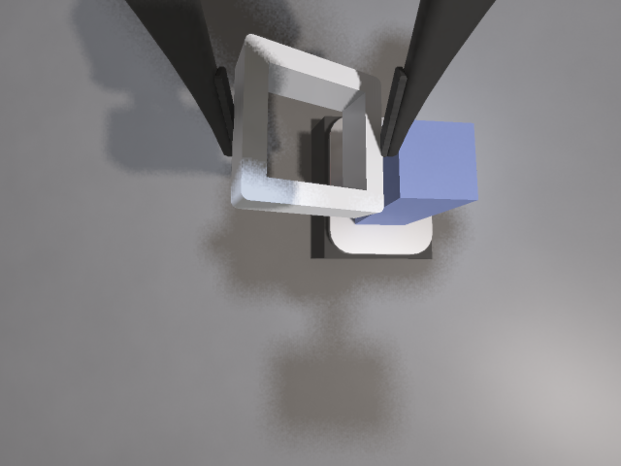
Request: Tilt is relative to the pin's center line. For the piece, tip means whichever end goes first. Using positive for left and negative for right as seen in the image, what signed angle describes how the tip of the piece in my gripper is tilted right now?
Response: 21°

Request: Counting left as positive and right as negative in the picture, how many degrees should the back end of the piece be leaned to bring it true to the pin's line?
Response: 21°

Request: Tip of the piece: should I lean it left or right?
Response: Right.

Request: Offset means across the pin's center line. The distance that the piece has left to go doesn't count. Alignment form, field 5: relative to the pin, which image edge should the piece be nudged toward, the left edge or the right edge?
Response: Right edge

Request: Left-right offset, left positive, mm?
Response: 40 mm
